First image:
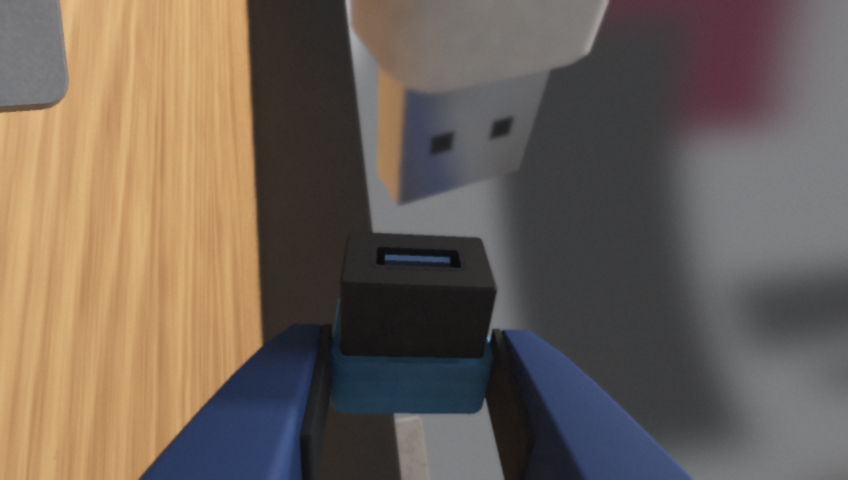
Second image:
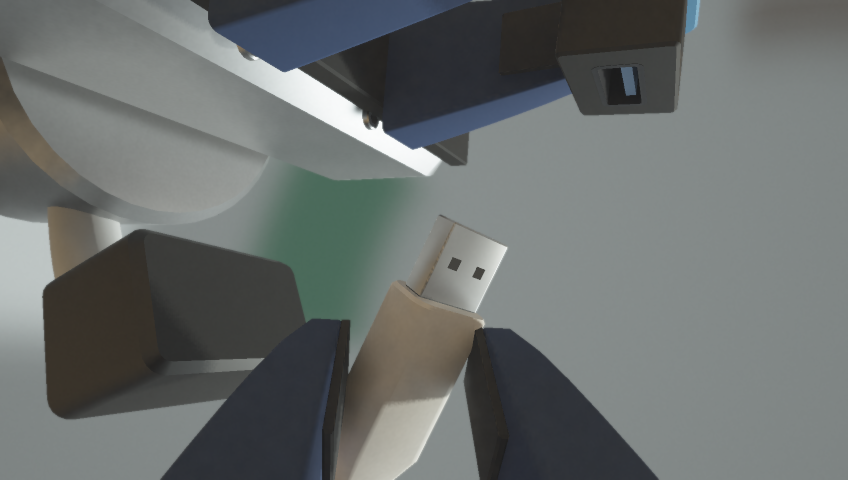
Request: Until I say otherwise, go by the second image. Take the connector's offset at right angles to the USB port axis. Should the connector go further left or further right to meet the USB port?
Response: right
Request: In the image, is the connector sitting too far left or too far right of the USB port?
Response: Left
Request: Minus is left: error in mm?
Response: -18.1 mm
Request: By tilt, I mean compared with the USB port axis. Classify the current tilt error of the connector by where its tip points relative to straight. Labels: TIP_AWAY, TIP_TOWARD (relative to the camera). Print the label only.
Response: TIP_TOWARD
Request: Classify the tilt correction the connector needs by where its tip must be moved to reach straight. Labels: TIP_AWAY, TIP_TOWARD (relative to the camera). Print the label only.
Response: TIP_AWAY
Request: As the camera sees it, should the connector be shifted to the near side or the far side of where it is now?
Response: the near side
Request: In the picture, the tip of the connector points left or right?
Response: right
